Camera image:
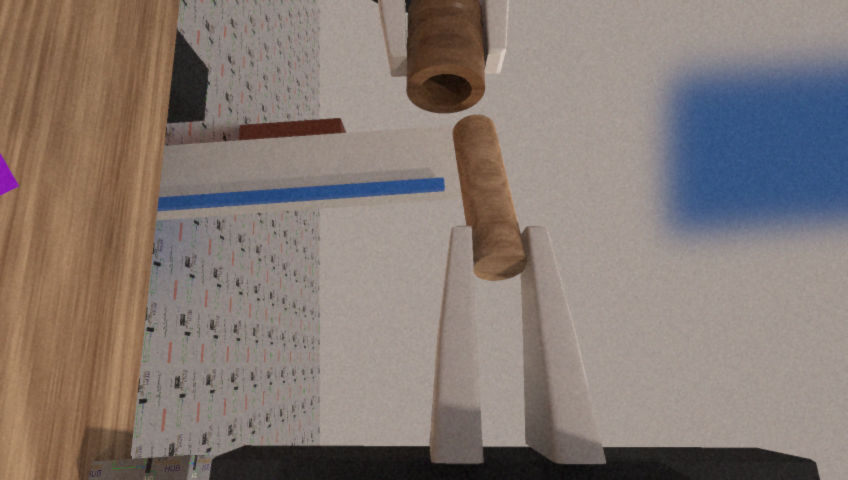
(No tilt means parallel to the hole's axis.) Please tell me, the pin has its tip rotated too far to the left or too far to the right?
Too far to the left.
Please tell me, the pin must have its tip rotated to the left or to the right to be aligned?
To the right.
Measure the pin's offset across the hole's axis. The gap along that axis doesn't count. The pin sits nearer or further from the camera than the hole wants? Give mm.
Further, 18.2 mm.
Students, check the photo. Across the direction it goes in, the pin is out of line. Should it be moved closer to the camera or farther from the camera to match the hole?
Closer
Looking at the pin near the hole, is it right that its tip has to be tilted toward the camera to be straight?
Yes
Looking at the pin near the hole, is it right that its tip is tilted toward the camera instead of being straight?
No
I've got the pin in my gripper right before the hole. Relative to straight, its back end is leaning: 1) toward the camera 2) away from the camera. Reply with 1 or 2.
1
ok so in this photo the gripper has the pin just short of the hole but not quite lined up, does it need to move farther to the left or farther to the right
farther to the left
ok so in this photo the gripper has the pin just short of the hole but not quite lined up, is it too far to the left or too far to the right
too far to the right
